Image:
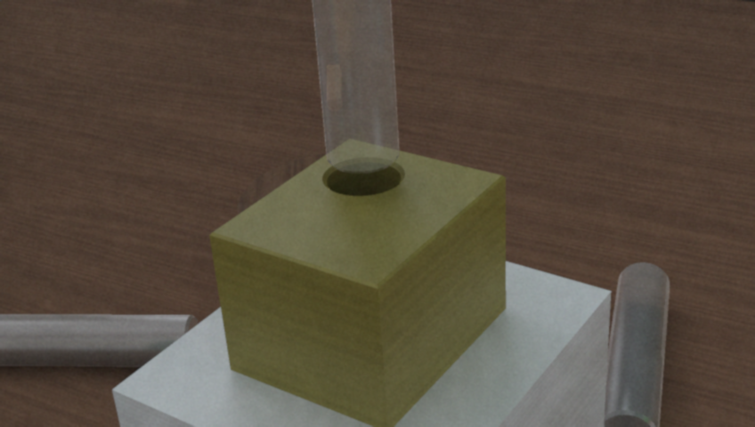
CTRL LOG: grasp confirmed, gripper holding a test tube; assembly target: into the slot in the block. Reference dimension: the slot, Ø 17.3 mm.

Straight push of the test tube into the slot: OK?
Yes. It's lined up and straight, so slide it straight in.
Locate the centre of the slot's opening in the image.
[363, 176]
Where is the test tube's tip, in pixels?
[363, 158]
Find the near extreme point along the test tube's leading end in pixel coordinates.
[364, 173]
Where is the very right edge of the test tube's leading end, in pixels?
[395, 155]
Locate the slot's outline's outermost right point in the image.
[400, 173]
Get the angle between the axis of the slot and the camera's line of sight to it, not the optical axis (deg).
62
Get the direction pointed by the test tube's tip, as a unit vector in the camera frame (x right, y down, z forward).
[0.06, 0.87, 0.49]
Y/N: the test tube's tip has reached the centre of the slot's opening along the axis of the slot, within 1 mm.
no
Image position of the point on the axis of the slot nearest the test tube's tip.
[362, 158]
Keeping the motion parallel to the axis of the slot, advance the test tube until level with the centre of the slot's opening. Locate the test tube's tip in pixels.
[364, 176]
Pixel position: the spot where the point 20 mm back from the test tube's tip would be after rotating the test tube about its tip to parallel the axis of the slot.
[357, 76]
